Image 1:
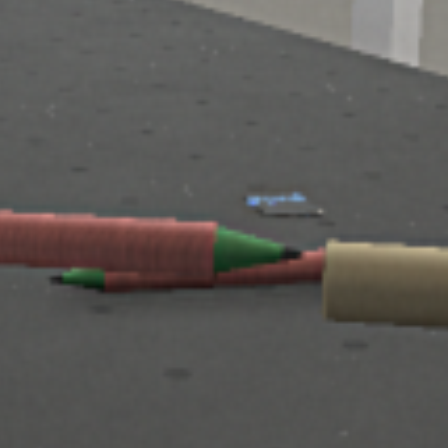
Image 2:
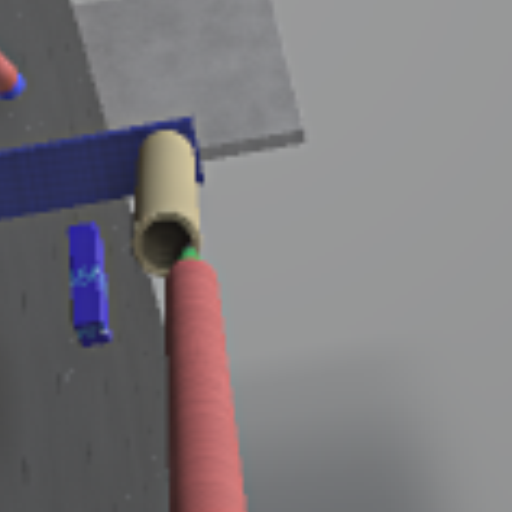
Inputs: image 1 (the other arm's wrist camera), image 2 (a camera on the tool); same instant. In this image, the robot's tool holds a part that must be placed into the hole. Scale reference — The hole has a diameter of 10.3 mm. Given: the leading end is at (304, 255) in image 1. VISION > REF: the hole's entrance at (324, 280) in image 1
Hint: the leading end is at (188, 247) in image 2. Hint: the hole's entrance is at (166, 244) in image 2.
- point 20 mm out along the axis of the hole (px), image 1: (211, 273)
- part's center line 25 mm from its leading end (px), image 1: (161, 247)
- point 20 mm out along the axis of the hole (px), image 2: (166, 287)
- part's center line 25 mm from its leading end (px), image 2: (193, 309)
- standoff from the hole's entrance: 3.8 mm
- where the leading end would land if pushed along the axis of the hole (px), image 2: (188, 239)
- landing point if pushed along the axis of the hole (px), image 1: (325, 256)

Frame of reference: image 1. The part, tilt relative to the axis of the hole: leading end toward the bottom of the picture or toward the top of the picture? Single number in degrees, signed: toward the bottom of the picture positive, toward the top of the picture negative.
-1

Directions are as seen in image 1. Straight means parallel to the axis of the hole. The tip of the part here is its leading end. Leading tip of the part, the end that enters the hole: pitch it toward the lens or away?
Toward the lens

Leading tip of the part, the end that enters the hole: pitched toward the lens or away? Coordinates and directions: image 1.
Away
